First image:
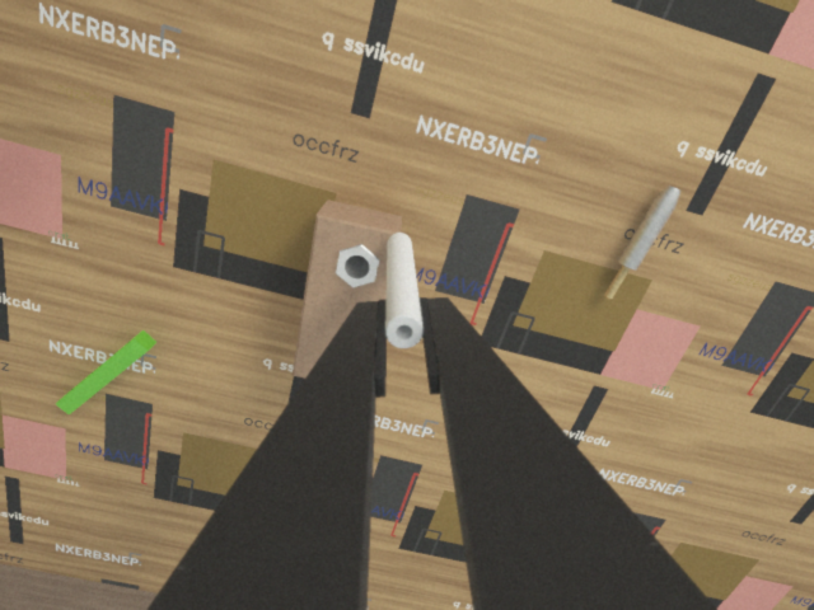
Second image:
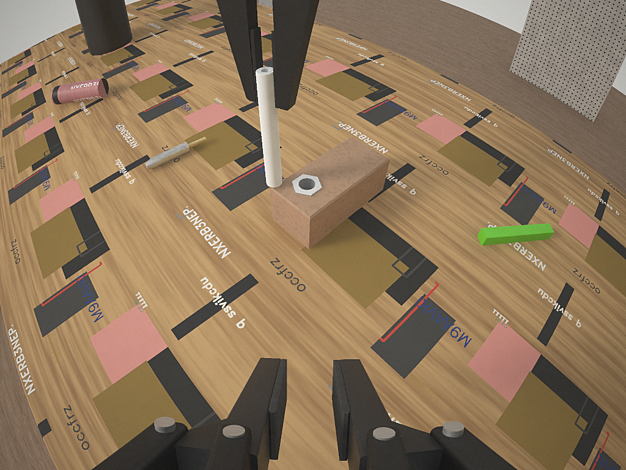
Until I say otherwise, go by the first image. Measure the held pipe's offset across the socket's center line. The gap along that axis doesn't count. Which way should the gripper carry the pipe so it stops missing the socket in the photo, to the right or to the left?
It should carry it to the left.

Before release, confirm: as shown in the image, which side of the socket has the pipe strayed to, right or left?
Right

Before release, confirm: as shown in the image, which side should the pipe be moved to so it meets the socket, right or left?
Left

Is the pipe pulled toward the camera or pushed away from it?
pulled

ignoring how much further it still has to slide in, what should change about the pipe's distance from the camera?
make it farther

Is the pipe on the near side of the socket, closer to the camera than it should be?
Yes

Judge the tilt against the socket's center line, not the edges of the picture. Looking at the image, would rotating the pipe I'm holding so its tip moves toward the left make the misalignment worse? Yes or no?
Yes

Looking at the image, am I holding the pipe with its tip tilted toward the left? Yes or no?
Yes

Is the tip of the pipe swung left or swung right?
It's swung left.
